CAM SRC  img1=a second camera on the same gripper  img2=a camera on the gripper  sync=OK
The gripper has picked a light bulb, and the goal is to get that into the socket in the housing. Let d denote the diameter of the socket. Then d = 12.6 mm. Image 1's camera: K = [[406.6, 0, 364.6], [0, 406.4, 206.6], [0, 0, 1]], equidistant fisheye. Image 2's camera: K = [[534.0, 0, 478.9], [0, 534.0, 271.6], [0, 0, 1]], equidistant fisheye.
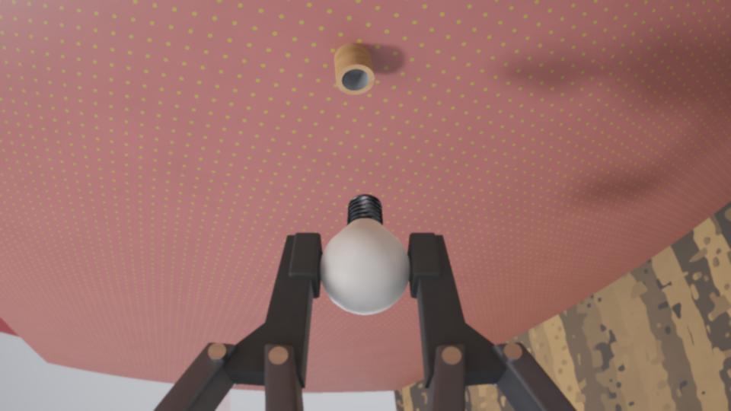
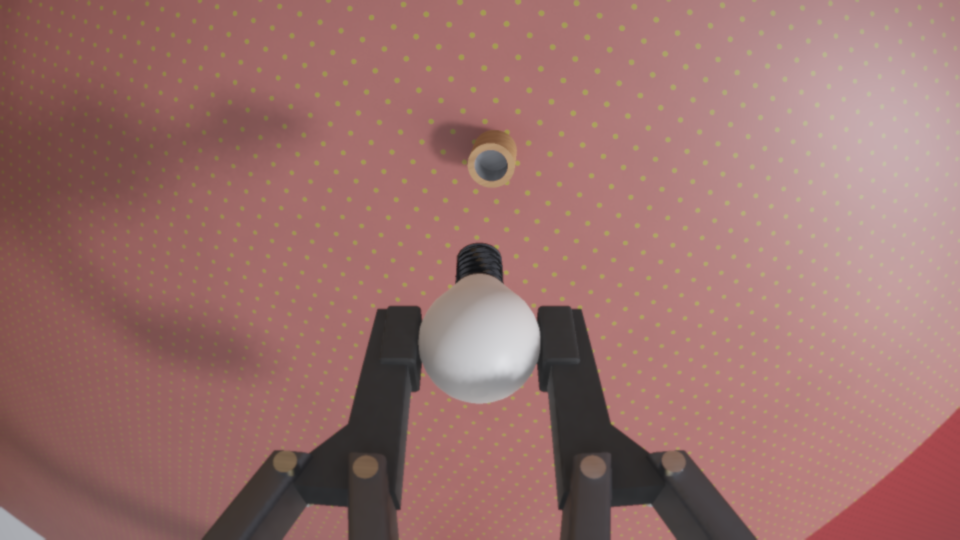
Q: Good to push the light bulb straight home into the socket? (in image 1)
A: No. Tilt the light bulb's rear end 5 deg to the right and 12 deg away from the viewer, pivoting on its leading end. Move the light bulb 2.9 mm to the right. Then guide it straight in.
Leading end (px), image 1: (365, 206)
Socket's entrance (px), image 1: (355, 80)
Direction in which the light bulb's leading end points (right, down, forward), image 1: [0.00, -0.68, 0.73]
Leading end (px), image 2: (479, 259)
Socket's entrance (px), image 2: (491, 165)
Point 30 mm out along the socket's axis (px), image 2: (483, 196)
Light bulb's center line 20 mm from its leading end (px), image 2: (479, 317)
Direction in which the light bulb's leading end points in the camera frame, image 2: [0.00, -0.68, 0.73]
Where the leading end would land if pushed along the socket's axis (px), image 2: (499, 166)
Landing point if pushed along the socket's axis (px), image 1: (349, 80)
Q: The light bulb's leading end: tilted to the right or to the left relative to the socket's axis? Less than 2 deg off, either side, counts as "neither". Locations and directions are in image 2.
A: Left
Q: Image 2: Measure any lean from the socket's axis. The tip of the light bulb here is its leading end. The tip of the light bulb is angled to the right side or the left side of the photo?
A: It is angled to the left side.
